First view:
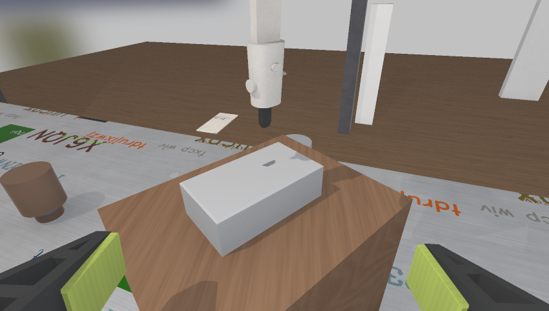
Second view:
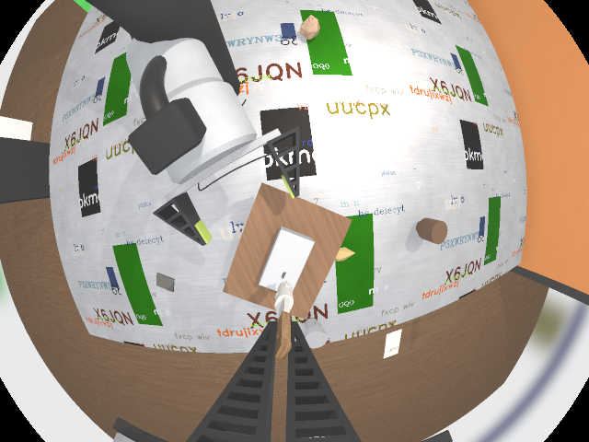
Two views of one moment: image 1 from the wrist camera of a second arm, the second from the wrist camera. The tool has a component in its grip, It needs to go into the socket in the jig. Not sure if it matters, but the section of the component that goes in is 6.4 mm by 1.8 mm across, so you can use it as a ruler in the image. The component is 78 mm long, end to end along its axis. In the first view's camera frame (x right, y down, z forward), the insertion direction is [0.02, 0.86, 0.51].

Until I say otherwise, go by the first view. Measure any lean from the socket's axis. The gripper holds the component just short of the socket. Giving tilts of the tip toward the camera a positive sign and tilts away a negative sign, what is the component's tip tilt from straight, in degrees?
-2°
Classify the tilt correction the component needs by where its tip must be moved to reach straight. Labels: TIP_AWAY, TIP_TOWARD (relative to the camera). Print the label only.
TIP_TOWARD
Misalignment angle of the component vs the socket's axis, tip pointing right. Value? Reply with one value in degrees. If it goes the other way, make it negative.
-2
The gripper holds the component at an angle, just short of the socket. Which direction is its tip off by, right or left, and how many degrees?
Left, 2 degrees
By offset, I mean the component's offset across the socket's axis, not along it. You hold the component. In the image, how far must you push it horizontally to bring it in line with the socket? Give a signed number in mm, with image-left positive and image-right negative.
-1.1 mm
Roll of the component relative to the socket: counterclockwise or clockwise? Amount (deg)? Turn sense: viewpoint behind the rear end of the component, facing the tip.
Hard to tell from this view: somewhere between 13° clockwise and 17° counterclockwise. I'd look again from closer, or from another side.
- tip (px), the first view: (266, 126)
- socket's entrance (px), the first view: (269, 163)
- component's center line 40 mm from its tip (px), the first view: (265, 18)
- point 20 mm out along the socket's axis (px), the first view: (268, 121)
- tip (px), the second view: (284, 283)
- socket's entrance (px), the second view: (283, 275)
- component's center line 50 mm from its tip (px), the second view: (283, 319)
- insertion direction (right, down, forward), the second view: [-0.08, -0.14, 0.99]
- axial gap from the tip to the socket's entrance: 18.2 mm
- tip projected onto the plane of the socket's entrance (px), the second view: (284, 274)
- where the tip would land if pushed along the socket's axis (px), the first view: (267, 164)
